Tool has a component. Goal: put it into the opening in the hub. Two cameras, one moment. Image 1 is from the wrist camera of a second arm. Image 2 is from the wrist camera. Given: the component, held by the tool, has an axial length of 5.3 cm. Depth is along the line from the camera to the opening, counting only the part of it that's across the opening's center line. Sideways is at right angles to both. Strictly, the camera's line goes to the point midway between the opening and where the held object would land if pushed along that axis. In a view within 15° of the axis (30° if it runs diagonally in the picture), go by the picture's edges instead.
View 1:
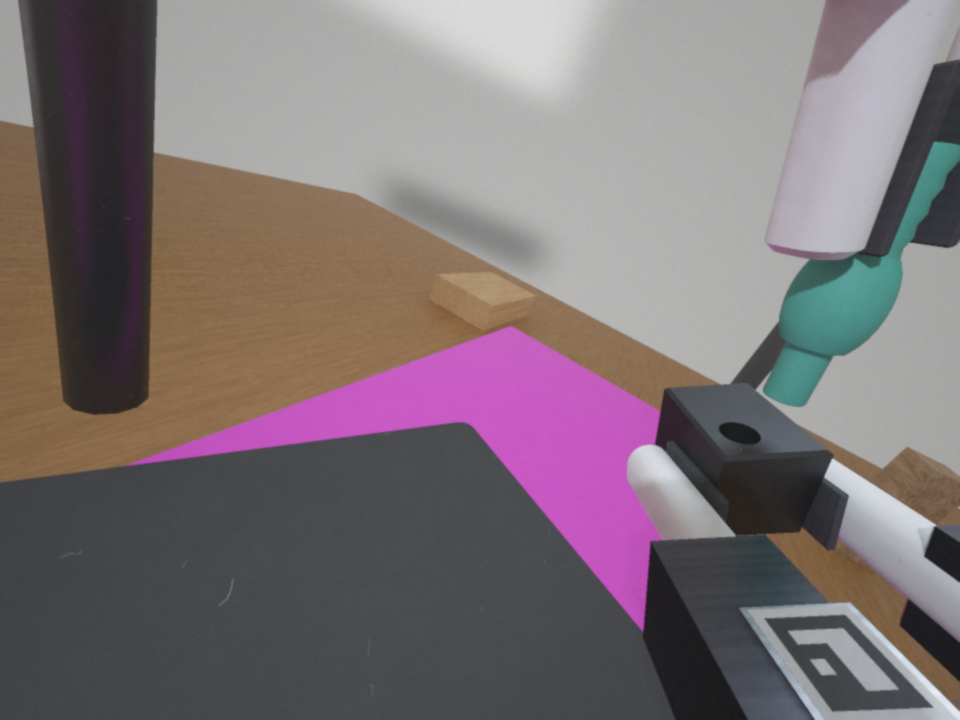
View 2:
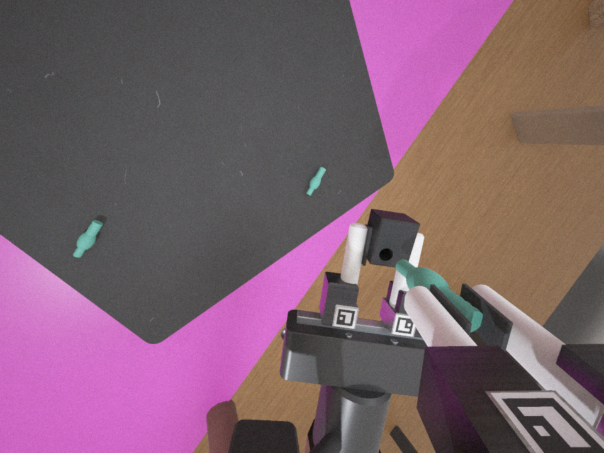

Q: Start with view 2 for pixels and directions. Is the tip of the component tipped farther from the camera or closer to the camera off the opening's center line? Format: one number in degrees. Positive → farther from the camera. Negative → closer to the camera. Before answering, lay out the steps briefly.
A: Tip at (401, 265)
50 mm back along its center line: (466, 317)
If it were straight, that would be at (445, 317)
The difference has a component of 12.2 px farther from the camera
At about 1.89 px/mm, that's 12.2 / 1.89 = 6.5 mm
Its tail end leans asin(6.5 / 50) = 7° that way, so its tip points closer to the camera
Answer: -7
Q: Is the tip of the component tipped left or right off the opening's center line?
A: Left
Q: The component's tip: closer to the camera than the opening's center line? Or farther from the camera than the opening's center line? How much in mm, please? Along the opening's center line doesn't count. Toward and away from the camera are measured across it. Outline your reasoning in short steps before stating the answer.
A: View 2: tip at (401, 265), opening at (386, 254)
View 1: tip at (782, 397), opening at (739, 432)
Let g be the gap along the axis, d the offset away from view 2's camera, and s the offset to the right in view 2
s ≈ 3.5 mm
In view 2 it looks 10.8 mm out along the axis: 0.5 g + 0.87 d - 0.02 s = 10.8
In view 1 it looks 11.0 mm out along the axis: 0.83 g - 0.03 d + 0.55 s = 11.0
Solving: g = 11.2 mm, d = 6.1 mm
Answer: Farther, 6.1 mm
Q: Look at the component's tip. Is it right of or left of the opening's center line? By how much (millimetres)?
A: Right, 3.5 mm
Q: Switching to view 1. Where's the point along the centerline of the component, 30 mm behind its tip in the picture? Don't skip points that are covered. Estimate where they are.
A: (850, 273)
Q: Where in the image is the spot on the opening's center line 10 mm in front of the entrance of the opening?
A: (749, 400)
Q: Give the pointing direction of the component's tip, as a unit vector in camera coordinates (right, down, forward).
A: [-0.12, 0.89, 0.43]
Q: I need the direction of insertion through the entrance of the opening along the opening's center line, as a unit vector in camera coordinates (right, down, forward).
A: [0.07, 0.89, 0.46]
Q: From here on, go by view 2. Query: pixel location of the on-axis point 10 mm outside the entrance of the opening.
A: (391, 261)
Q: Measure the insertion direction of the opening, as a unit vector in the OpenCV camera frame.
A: [0.02, -0.30, 0.95]
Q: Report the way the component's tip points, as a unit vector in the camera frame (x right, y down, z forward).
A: [-0.18, -0.30, 0.94]
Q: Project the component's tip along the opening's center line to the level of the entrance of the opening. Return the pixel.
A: (395, 258)
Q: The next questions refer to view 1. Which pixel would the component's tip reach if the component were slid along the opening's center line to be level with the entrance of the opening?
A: (770, 434)
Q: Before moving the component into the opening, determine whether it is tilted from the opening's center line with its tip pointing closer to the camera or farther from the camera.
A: Closer
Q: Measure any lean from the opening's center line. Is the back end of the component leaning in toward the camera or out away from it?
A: away
